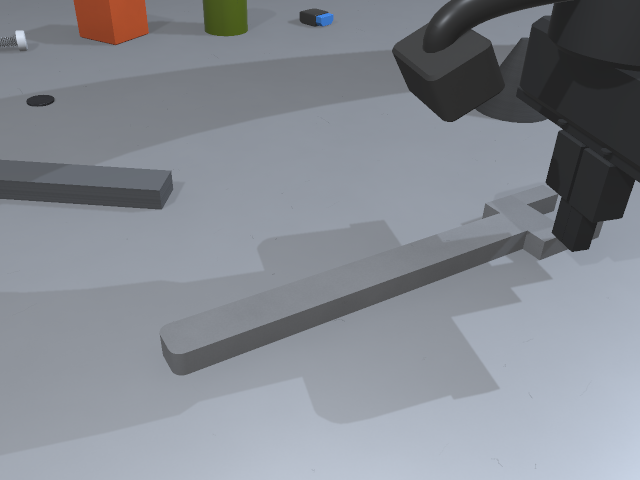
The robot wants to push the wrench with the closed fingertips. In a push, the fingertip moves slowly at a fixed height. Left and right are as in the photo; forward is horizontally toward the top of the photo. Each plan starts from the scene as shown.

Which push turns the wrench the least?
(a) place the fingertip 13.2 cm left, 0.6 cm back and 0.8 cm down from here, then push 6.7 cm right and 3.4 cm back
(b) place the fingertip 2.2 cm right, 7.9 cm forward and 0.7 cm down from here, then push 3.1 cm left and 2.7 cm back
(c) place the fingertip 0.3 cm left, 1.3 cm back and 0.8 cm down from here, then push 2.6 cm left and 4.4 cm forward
(b)

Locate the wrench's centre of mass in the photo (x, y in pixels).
(419, 263)
